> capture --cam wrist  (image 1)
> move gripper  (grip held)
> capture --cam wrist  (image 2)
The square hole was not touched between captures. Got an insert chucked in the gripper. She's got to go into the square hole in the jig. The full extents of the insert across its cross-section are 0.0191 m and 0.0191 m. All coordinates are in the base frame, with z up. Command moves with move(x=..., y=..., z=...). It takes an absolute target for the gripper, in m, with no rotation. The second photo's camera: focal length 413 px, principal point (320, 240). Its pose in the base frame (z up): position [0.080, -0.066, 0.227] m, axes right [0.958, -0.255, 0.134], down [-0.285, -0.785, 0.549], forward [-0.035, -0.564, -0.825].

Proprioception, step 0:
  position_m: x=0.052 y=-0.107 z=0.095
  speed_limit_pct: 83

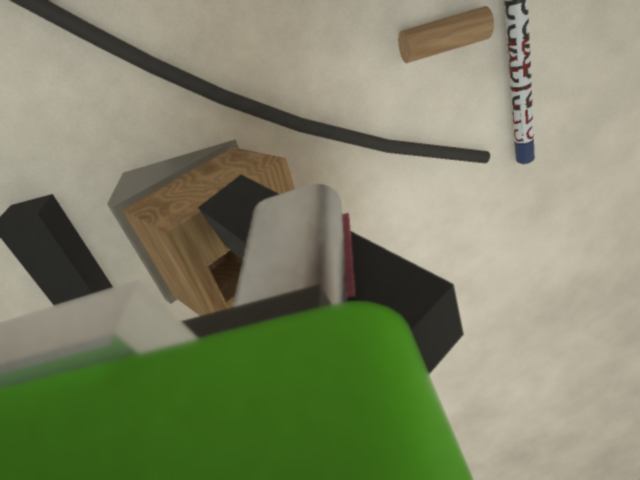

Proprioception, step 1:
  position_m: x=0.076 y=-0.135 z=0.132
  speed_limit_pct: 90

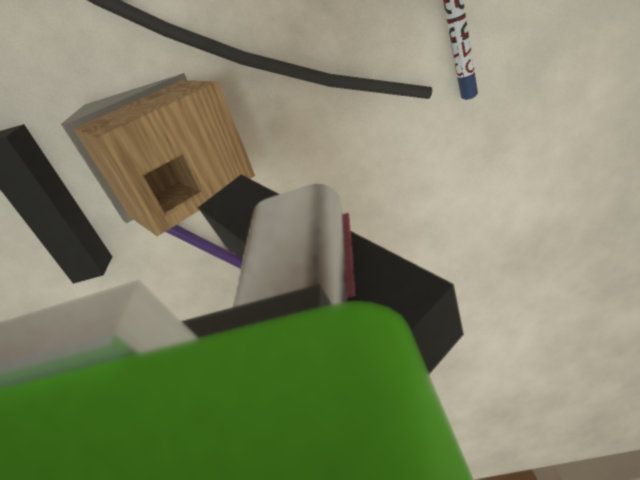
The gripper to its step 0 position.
move(x=0.052, y=-0.107, z=0.095)
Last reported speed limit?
90%
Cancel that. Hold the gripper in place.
move(x=0.076, y=-0.135, z=0.132)
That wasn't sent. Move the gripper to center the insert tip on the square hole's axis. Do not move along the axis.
move(x=0.076, y=-0.135, z=0.132)
